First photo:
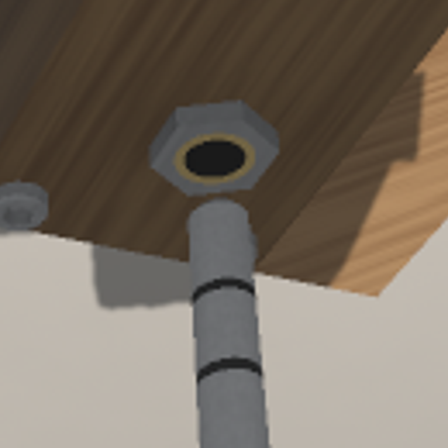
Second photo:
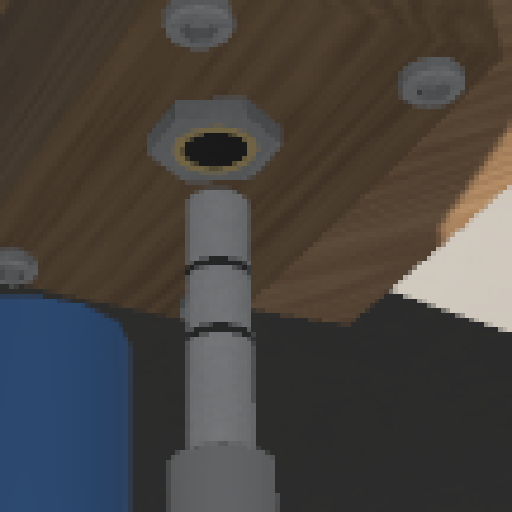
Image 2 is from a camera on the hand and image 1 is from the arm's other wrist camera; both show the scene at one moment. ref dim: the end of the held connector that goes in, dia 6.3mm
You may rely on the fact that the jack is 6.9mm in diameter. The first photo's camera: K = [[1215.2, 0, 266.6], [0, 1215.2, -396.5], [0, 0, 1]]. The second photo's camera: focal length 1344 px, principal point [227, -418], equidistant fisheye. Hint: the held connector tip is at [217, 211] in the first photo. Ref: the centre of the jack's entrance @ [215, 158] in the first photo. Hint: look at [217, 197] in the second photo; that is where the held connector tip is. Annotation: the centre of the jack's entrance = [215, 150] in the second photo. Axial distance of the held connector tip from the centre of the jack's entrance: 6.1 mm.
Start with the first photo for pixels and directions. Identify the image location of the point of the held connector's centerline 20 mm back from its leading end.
[232, 415]

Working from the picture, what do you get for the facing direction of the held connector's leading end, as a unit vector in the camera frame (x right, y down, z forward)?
[-0.10, -0.52, 0.85]

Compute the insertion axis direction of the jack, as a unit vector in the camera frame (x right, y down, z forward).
[-0.08, -0.52, 0.85]

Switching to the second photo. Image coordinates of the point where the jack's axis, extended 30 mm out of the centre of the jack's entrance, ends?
[226, 404]

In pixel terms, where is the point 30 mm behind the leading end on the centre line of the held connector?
[221, 463]

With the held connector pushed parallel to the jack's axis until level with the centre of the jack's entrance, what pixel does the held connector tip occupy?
[215, 150]

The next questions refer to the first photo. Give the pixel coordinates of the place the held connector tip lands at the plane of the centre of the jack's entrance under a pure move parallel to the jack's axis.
[215, 158]

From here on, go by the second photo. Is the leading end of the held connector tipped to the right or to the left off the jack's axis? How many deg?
Right, 1°

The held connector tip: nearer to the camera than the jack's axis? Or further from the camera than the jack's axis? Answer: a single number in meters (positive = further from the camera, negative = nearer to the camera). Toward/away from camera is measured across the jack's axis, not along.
0.000

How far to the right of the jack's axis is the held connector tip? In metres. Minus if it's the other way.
0.000
